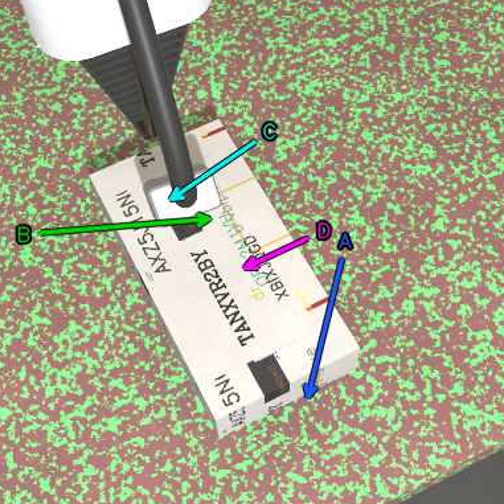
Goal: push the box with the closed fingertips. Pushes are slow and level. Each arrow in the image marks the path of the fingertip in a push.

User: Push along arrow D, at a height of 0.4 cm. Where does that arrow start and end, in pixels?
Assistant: From (307, 238) to (245, 267)

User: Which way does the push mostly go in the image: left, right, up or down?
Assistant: left

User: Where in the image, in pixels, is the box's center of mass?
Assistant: (219, 269)

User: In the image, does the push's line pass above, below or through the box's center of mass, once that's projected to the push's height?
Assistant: Through it

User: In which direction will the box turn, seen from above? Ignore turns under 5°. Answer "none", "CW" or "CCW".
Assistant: none
